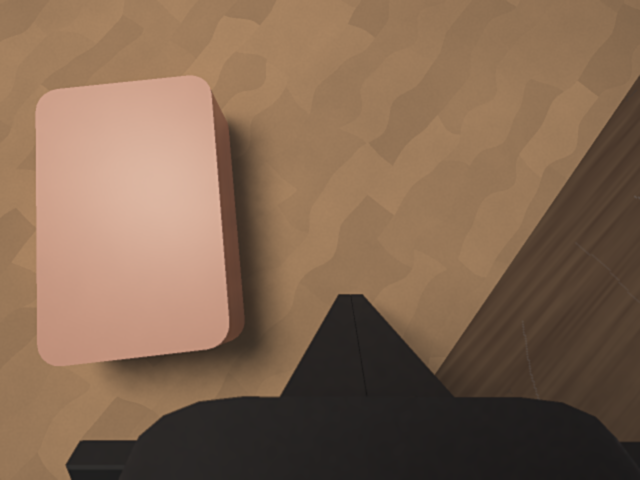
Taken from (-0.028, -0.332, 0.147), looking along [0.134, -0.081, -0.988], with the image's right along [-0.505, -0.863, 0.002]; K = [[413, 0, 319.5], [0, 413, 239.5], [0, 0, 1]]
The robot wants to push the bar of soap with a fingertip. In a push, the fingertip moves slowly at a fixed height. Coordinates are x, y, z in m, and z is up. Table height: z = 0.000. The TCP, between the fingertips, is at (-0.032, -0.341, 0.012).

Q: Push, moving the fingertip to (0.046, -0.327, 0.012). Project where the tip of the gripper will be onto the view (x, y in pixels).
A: (198, 123)

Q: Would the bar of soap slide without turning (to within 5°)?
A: No.
